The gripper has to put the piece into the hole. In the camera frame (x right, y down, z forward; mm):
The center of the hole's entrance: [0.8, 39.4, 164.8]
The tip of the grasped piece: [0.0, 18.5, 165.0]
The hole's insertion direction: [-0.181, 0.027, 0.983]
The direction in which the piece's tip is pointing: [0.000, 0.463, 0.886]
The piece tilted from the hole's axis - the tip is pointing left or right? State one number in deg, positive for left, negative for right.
-9
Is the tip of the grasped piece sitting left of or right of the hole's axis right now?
Left
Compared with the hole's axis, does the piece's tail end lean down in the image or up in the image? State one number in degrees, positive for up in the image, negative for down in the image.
26
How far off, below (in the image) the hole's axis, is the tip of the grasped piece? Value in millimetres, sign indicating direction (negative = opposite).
-20.9
